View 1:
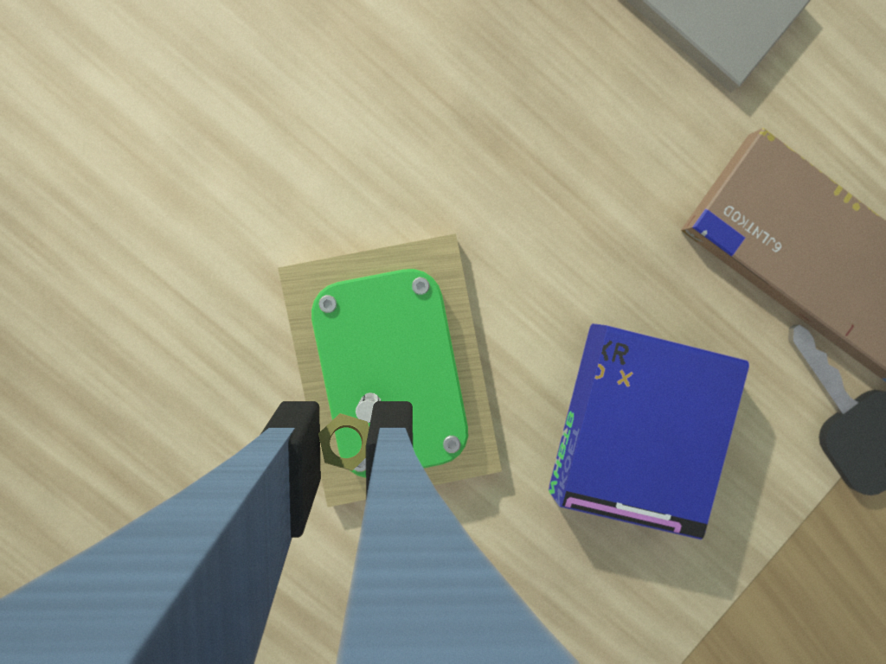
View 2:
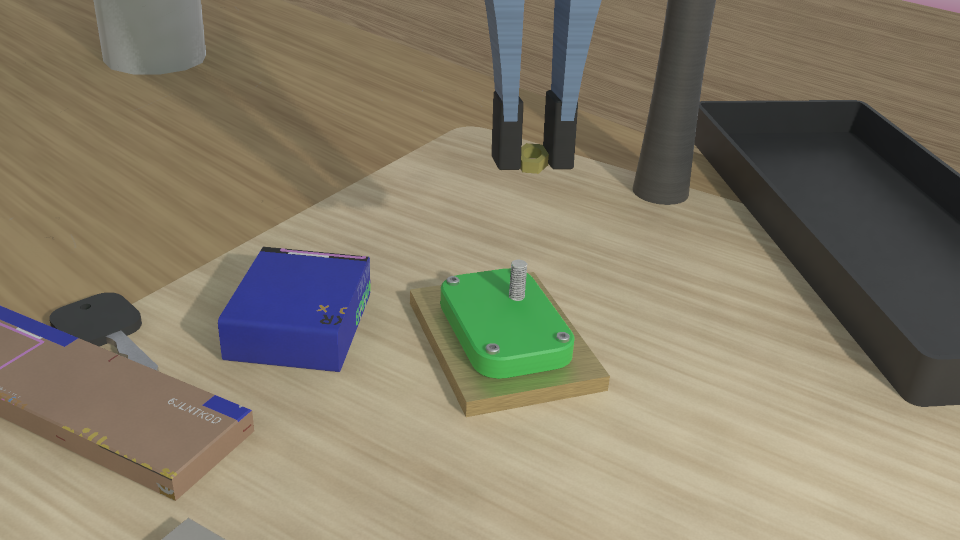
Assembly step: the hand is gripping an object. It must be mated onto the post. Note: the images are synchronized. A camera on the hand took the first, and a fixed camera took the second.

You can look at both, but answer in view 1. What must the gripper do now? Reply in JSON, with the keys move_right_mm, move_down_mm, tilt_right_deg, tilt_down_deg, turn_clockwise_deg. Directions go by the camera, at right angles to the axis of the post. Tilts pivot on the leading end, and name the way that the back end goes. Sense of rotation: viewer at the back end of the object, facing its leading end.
{"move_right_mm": 1.7, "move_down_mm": 0.2, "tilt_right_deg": -7, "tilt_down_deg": 16, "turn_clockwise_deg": 0}
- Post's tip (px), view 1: (367, 411)
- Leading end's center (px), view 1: (345, 443)
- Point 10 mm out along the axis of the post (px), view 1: (364, 418)
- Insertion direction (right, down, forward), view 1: [-0.05, -0.05, 1.00]
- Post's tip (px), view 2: (519, 263)
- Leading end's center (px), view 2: (532, 164)
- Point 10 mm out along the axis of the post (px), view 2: (521, 239)
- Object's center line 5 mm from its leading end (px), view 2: (532, 153)
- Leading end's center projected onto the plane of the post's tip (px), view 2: (524, 263)
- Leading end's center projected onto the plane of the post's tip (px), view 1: (360, 410)
